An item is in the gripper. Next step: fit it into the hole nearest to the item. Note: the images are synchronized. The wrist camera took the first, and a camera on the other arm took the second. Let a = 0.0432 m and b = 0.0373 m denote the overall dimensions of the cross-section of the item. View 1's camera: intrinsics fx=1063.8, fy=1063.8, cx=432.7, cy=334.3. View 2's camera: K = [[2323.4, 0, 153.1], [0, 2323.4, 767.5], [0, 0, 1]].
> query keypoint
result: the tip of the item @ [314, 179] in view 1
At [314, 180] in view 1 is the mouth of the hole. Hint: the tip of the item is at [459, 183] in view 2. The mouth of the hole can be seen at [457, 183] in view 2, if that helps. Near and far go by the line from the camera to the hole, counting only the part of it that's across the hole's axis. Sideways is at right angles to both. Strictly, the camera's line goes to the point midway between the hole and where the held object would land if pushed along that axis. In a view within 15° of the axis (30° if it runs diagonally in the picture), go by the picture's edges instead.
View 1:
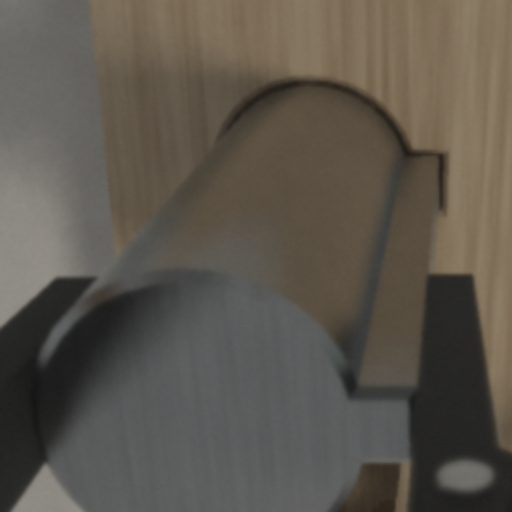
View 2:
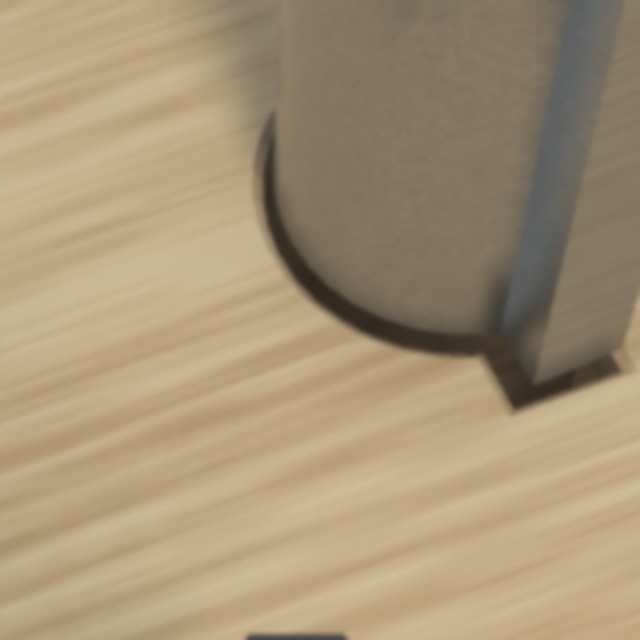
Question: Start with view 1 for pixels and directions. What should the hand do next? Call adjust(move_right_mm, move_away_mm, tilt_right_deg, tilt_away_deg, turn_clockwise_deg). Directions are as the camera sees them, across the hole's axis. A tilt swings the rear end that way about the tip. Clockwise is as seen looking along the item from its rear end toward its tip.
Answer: adjust(-0.1, 0.2, 0, 0, 2)
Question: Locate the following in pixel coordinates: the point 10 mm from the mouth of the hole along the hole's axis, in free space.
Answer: [307, 194]
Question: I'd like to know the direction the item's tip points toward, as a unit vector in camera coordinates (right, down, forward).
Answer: [0.03, -0.40, 0.91]
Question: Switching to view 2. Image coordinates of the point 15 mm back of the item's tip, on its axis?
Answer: [475, 84]
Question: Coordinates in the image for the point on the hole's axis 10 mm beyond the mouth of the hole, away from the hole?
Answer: [467, 118]
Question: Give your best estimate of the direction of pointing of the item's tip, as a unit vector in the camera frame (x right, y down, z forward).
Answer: [0.02, 0.39, 0.92]
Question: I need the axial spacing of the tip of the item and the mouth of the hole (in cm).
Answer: 0.01
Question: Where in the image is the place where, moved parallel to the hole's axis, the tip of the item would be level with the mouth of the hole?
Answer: [459, 183]
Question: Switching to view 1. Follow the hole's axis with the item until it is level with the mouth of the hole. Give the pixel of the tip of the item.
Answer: [314, 179]
